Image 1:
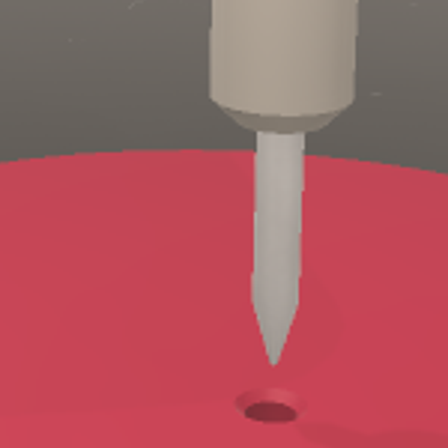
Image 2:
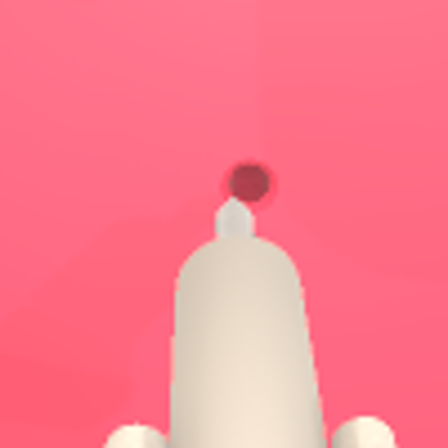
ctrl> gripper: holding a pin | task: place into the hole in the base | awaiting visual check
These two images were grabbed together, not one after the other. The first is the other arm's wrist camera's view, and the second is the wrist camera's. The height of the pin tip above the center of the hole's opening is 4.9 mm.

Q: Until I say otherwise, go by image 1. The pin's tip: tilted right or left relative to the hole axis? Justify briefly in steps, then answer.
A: Tip at (273, 363)
20 mm back along its center line: (280, 131)
If it were straight, that would be at (287, 133)
The difference has a component of 6.7 px left
At about 12.82 px/mm, that's 6.7 / 12.82 = 0.5 mm
Its back end leans asin(0.5 / 20) = 1° that way, so its tip points right
Answer: right

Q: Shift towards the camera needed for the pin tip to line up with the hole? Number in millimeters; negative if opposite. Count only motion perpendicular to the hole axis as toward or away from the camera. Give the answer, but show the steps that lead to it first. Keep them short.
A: Image 1: tip at (273, 363), hole at (271, 405)
Image 2: tip at (233, 199), hole at (249, 186)
Let g be the gap along the axis, d the offset away from image 1's camera, and s the offset to the right in image 1
s ≈ 0.0 mm
In image 1 it looks 3.4 mm out along the axis: 0.88 g + 0.47 d = 3.4
In image 2 it looks -1.7 mm across the axis (right is positive): 0.96 d - 0.29 s = -1.7
Solving: g = 4.8 mm, d = -1.8 mm
Answer: -1.8
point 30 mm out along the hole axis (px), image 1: (291, 63)
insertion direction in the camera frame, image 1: [-0.07, 0.96, 0.28]
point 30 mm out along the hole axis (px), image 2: (252, 314)
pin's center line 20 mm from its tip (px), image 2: (237, 279)
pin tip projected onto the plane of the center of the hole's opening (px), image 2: (233, 182)
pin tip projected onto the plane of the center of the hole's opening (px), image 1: (270, 415)

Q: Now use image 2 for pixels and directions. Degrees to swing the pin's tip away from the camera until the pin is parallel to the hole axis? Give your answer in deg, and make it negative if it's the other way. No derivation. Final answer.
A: -1
